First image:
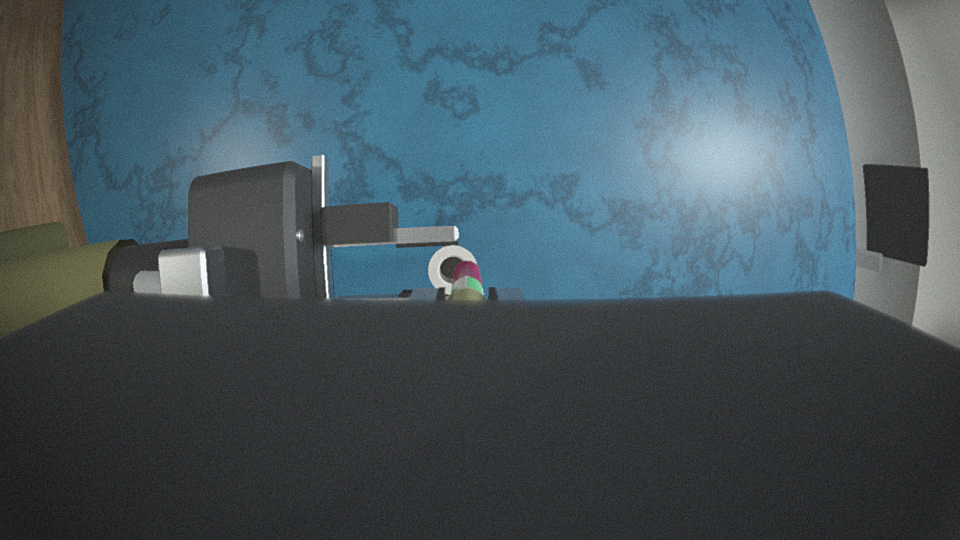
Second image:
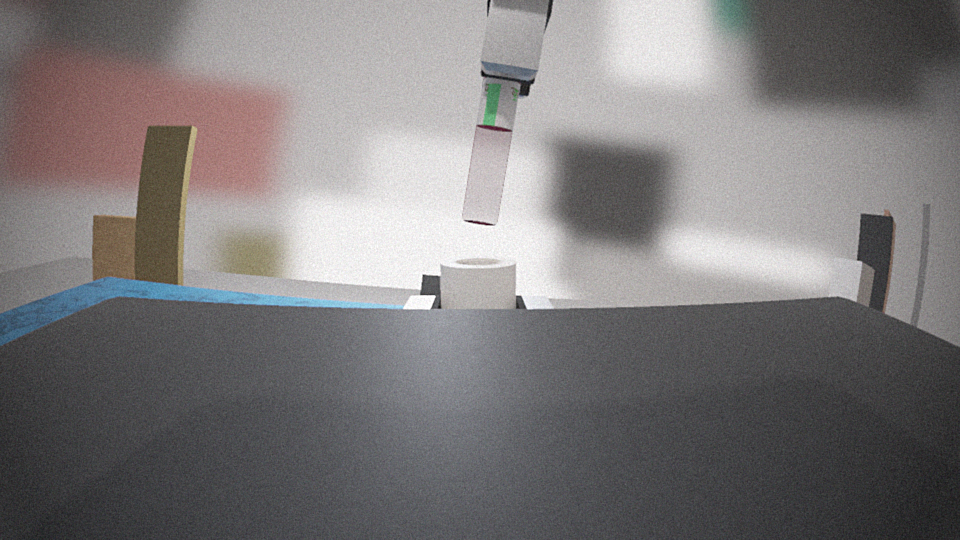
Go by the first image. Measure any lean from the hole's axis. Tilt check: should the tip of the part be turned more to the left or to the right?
left
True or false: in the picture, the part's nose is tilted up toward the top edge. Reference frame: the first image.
True
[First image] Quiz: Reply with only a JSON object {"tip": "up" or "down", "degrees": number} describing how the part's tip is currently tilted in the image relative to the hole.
{"tip": "up", "degrees": 9}
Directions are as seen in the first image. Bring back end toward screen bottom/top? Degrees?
Toward screen top, 9°
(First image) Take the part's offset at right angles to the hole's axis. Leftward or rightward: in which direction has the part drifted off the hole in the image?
Rightward
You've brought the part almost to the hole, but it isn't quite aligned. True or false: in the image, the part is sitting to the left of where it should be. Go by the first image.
False
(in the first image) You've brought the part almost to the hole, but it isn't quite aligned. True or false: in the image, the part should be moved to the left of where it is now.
True
